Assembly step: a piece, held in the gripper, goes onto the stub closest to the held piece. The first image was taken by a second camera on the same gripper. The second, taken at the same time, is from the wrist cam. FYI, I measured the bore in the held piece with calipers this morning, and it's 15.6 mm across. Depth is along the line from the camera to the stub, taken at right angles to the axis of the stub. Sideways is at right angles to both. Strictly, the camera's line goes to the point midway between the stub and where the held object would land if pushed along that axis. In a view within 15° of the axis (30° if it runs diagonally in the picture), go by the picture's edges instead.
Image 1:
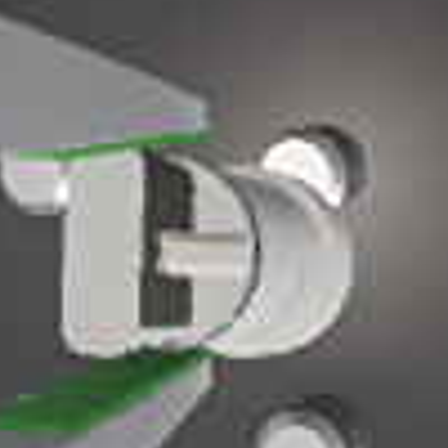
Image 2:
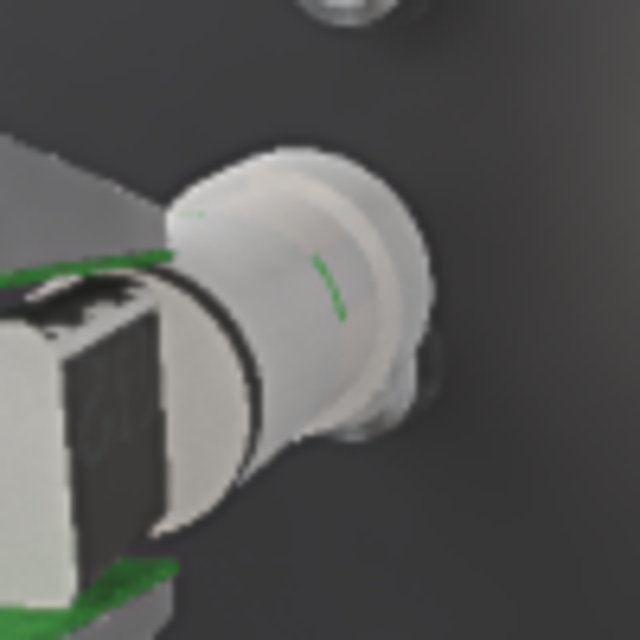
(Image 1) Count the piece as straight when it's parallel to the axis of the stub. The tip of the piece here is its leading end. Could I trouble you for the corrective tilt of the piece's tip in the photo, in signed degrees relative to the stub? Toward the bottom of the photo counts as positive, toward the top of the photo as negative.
-7°
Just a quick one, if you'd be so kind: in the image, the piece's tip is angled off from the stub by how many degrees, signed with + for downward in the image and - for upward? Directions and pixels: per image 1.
+7°
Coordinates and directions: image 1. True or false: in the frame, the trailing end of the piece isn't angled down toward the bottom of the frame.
True
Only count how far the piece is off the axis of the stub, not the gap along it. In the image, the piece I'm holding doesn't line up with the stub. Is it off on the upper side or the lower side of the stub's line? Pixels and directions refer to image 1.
lower
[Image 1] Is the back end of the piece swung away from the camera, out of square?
No
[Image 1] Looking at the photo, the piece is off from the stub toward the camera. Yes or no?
No
